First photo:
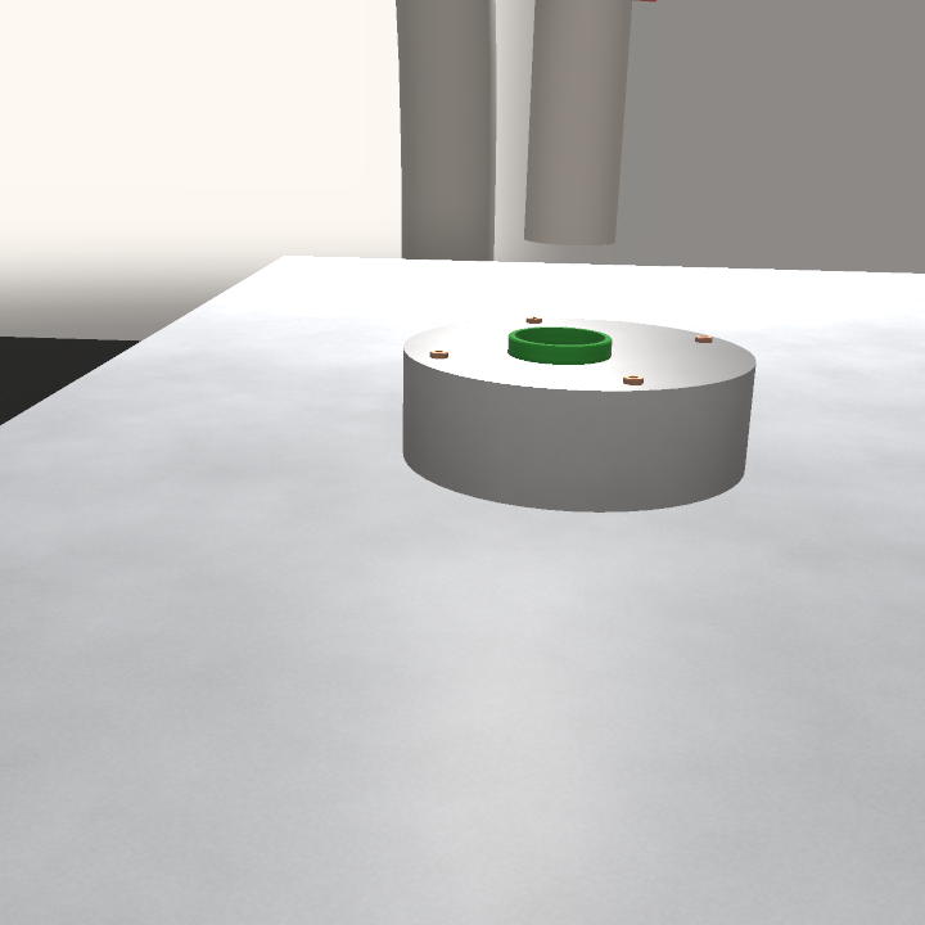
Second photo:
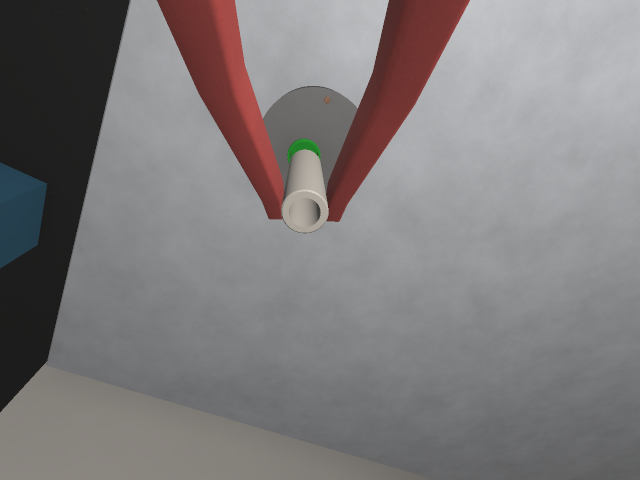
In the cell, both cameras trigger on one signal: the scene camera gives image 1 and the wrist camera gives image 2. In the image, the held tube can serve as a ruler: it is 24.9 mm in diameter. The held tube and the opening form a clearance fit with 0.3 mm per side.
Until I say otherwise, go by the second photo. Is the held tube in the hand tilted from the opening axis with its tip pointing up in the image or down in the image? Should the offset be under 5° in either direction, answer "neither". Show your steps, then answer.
Tip at (305, 165)
50 mm back along its center line: (305, 187)
If it were straight, that would be at (304, 187)
The difference has a component of 0.0 px up in the image
At about 1.5 px/mm, that's 0.0 / 1.5 = 0.0 mm
Its back end leans asin(0.0 / 50) = 0° that way
=> neither
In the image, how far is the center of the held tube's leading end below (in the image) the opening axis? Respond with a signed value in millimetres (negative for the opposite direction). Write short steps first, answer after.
Tip at (305, 165), opening at (303, 157)
Gap along the axis ≈ 26.4 mm
Pushed straight in, it lands at (305, 157)
Its miss has a component of 0.3 px down in the image
Scale that way ≈ 1.16 px/mm
Offset = 0.3 / 1.16 = 0.3 mm
=> 0.3
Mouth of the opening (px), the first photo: (560, 336)
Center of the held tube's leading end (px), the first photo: (569, 240)
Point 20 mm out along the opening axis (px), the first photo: (563, 264)
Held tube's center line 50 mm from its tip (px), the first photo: (580, 45)
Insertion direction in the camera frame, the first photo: [-0.02, 0.95, 0.30]
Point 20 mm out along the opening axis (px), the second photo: (303, 163)
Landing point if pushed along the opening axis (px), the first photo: (564, 335)
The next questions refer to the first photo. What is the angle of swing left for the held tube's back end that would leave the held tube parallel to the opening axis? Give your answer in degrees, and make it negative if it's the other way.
0
